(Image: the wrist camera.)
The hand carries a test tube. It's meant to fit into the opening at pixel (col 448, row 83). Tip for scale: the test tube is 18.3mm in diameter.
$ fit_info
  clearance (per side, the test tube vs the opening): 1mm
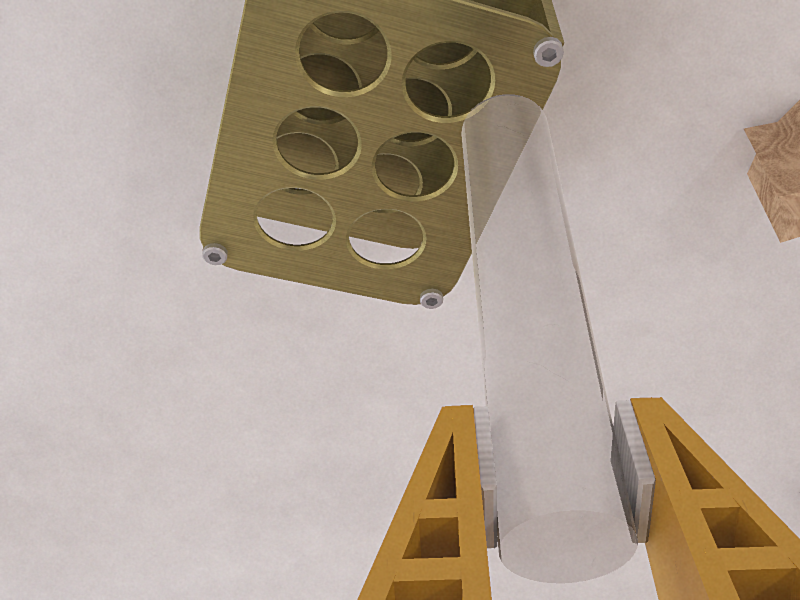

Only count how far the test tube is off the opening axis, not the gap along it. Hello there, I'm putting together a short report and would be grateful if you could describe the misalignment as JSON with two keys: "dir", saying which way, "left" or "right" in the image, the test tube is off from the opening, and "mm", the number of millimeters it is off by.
{"dir": "right", "mm": 10.8}
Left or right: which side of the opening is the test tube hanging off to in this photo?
right
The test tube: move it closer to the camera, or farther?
Farther
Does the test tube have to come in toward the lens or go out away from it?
out
